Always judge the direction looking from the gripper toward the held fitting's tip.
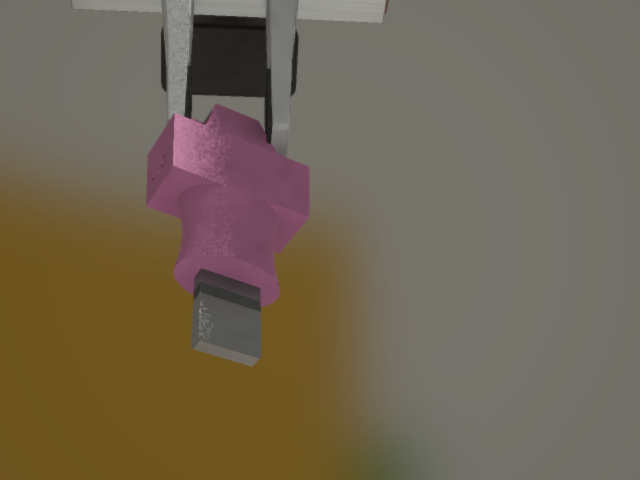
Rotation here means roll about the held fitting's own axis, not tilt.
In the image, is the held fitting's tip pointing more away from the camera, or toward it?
toward

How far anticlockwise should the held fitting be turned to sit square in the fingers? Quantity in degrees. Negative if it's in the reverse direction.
-26
